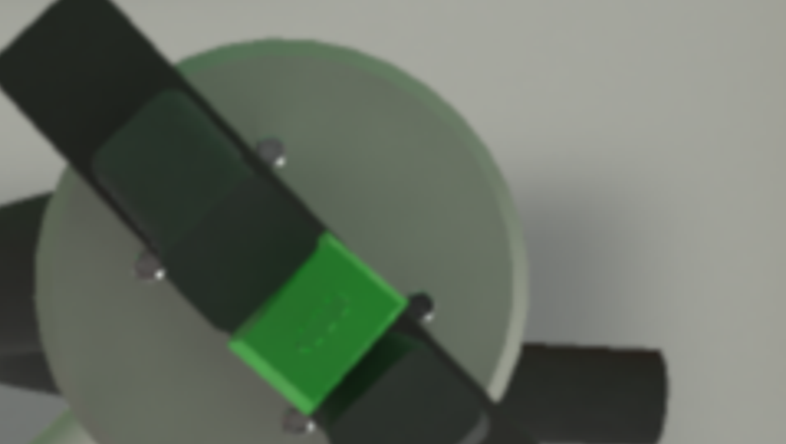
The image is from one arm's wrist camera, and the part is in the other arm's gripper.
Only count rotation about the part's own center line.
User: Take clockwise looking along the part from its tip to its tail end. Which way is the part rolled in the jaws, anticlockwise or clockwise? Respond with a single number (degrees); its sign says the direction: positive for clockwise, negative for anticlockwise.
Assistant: -5

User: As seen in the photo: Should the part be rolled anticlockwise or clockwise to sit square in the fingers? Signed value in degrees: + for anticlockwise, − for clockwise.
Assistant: -5

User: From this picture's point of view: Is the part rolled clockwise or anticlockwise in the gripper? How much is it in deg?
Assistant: anticlockwise, 5°

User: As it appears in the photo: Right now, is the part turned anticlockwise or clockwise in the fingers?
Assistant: anticlockwise
